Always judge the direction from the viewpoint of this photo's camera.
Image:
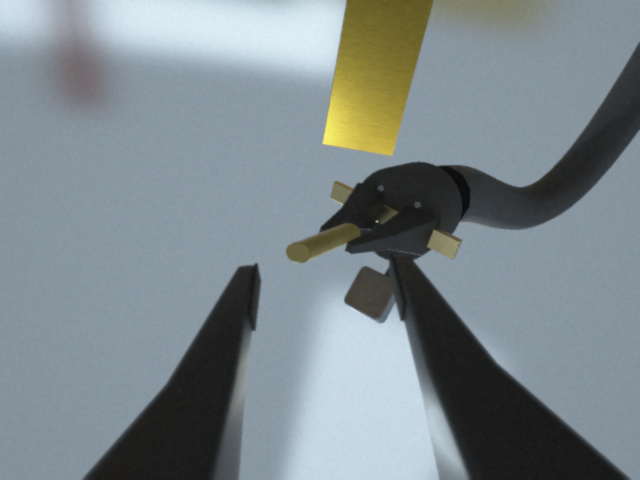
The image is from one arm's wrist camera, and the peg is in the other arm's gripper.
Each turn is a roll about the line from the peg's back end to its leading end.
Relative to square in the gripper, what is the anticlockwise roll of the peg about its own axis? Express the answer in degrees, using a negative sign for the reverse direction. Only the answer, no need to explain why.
30
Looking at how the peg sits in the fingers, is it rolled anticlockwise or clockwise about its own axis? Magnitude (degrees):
anticlockwise, 30°
